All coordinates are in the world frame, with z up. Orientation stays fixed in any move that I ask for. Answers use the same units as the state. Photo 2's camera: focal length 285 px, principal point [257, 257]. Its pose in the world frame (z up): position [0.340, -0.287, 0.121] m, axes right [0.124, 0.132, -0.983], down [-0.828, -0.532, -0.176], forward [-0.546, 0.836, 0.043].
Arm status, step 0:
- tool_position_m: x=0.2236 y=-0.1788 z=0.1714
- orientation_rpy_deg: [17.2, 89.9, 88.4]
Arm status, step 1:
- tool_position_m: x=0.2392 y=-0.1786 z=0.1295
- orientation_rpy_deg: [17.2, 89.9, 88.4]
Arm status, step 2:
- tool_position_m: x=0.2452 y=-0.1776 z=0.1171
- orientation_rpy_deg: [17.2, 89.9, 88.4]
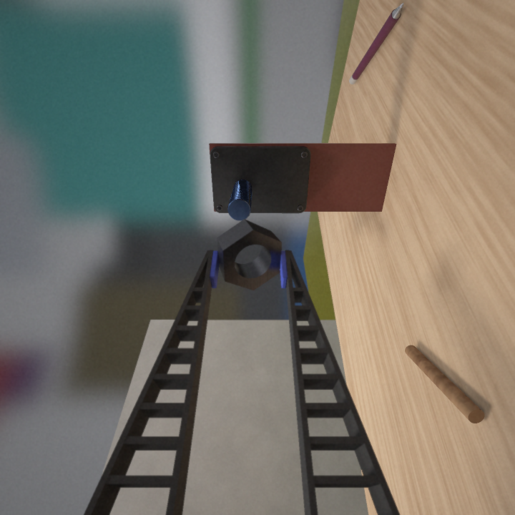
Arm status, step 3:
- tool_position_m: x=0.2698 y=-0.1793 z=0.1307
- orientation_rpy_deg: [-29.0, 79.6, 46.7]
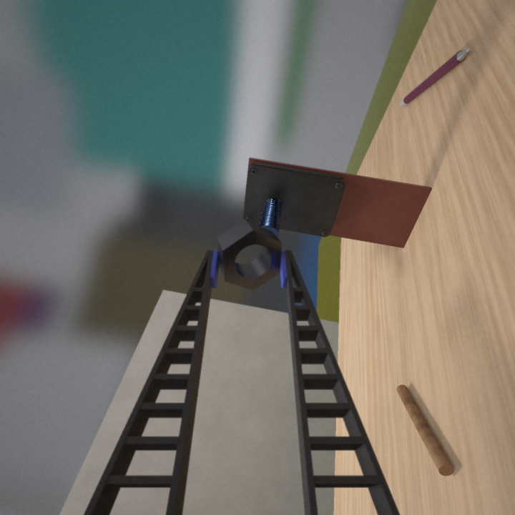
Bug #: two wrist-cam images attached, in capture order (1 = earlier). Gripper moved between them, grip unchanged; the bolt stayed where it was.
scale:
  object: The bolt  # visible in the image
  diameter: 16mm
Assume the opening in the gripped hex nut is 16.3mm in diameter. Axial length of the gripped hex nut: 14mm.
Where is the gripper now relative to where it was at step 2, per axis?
x=0.0246 y=-0.0017 z=0.0136
